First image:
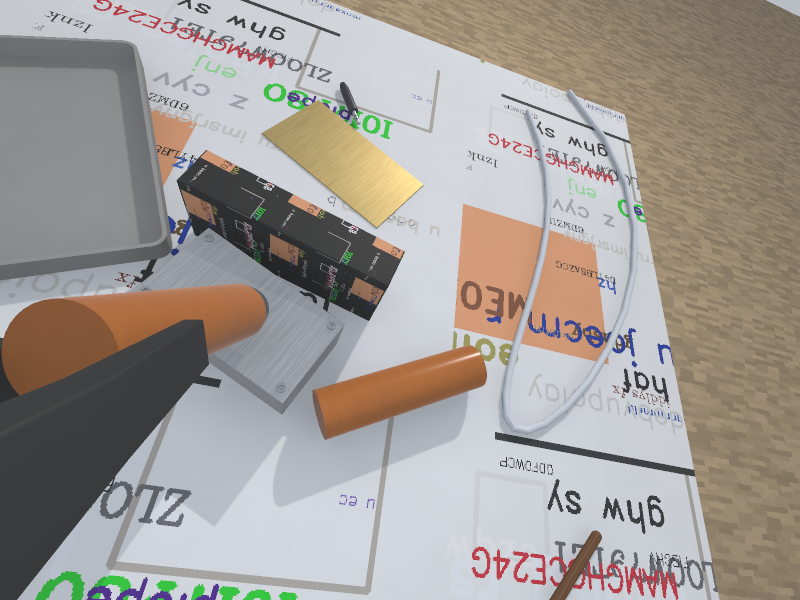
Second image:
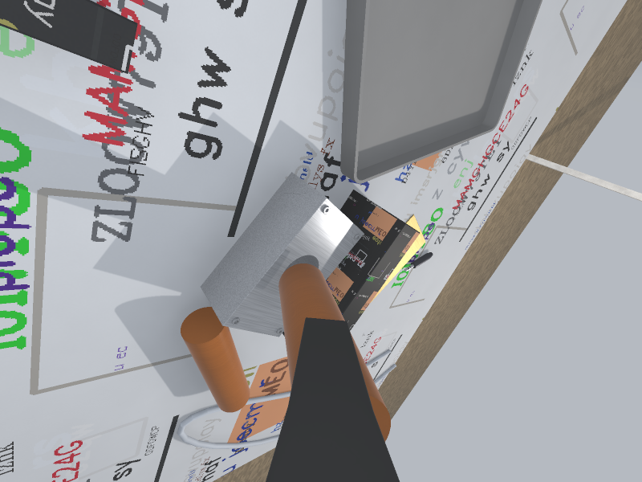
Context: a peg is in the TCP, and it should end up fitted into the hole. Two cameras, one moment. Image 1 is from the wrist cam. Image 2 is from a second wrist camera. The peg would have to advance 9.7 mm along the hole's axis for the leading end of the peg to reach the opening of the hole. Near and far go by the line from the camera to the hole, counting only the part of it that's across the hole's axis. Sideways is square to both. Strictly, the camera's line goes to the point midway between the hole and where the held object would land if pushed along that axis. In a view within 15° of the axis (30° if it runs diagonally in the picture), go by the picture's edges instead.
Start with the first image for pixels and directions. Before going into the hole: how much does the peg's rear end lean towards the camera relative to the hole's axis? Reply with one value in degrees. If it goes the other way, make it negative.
24
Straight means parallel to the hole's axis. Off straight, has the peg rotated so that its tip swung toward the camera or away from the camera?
Away from the camera
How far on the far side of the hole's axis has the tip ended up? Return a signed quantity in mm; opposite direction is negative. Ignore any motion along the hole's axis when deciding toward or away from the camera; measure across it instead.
-5.1
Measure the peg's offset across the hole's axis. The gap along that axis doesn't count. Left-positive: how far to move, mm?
-1.4 mm
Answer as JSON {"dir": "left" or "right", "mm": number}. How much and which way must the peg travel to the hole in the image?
{"dir": "right", "mm": 1.4}
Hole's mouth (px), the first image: [240, 309]
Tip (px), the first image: [238, 311]
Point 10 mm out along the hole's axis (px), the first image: [239, 301]
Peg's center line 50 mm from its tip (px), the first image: [184, 325]
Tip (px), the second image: [302, 285]
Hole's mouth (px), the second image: [300, 274]
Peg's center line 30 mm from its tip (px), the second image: [309, 309]
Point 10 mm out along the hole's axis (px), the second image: [309, 283]
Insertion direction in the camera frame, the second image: [-0.59, -0.52, 0.62]
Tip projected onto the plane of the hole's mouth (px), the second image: [293, 275]
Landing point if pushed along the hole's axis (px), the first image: [239, 318]
